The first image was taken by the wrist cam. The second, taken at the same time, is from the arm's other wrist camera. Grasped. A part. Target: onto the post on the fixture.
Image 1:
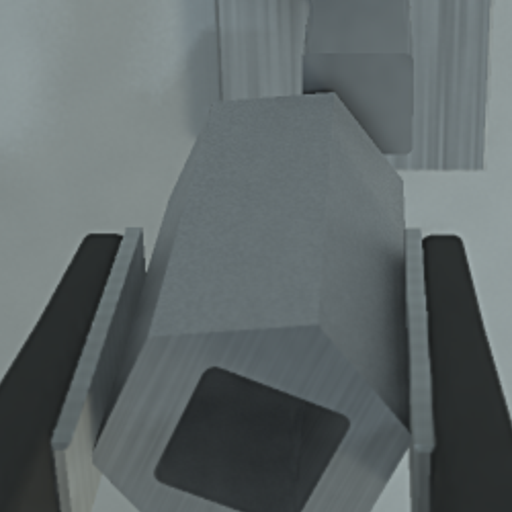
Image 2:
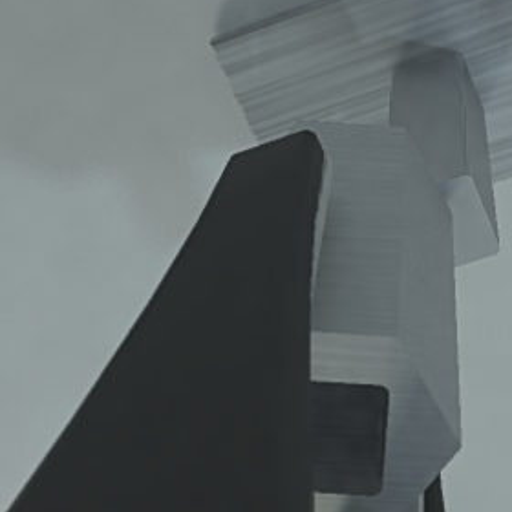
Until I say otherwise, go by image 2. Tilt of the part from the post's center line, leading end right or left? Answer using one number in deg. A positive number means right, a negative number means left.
0.0
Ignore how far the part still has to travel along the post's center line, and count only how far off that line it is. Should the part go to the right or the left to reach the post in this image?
The right
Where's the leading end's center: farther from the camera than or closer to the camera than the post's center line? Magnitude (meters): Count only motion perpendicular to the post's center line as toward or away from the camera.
Closer, 0.004 m
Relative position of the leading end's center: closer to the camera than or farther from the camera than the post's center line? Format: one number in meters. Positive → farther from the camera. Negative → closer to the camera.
-0.004
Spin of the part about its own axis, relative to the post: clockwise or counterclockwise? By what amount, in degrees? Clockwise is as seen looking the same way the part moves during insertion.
Clockwise, 24.9°
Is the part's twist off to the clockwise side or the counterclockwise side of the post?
clockwise
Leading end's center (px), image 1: (285, 188)
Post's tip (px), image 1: (357, 104)
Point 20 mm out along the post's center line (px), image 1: (355, 187)
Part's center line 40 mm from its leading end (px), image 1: (256, 405)
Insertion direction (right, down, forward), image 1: [0.00, -0.40, 0.92]
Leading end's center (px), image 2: (347, 205)
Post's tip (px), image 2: (441, 228)
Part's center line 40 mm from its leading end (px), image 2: (321, 399)
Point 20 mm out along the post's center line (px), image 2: (443, 312)
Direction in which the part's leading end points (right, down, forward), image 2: [0.00, -0.40, 0.92]
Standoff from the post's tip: 0.002 m
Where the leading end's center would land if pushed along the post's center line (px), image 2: (348, 199)
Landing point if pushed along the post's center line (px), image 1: (286, 182)
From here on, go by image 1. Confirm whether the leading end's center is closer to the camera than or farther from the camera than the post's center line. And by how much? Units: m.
Farther, 0.011 m
